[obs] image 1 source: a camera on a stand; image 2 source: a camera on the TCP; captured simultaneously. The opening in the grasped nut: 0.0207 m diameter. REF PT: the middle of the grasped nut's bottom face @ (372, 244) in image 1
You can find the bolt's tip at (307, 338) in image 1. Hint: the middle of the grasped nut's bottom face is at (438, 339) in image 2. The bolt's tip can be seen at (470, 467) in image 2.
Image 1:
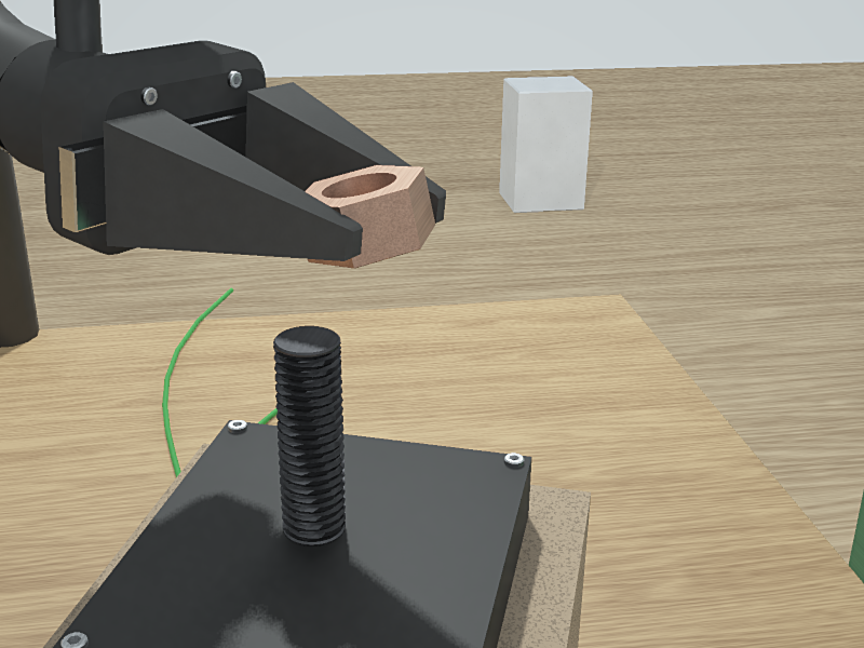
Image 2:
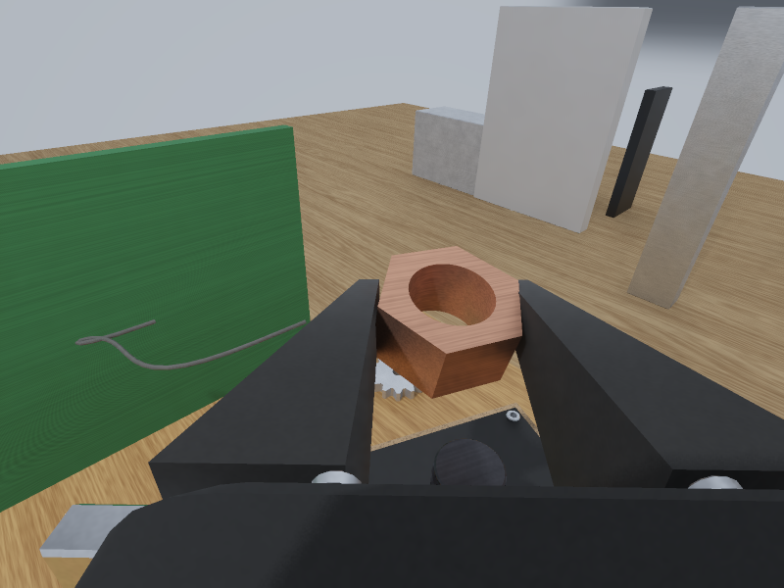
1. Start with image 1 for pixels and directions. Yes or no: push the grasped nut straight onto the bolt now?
No. Tilt the grasped nut's top 12° right and 3° to the near side, pivoting on its bottom. Shift the grasped nut 1.90 cm left and 0.29 cm to the far side. Then guide it straight on.
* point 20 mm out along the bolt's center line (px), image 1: (304, 274)
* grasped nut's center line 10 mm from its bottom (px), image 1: (364, 209)
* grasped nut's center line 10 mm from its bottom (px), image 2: (446, 313)
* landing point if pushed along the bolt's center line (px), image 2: (429, 417)
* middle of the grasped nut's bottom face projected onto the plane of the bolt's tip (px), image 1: (373, 341)
